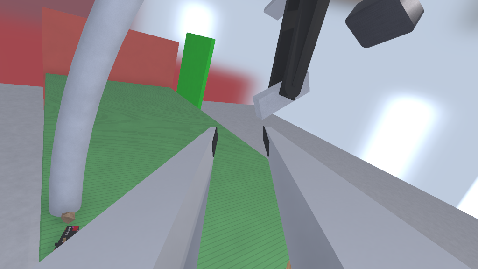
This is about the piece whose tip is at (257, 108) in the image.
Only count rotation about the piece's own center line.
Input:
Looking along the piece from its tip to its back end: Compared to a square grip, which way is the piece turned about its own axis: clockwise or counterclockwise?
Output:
Clockwise
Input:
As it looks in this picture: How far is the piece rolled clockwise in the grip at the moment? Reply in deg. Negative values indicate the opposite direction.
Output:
+26
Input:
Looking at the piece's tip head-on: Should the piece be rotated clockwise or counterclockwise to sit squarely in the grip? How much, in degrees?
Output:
Counterclockwise, 26 deg
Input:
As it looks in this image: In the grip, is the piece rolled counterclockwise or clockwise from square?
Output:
Clockwise
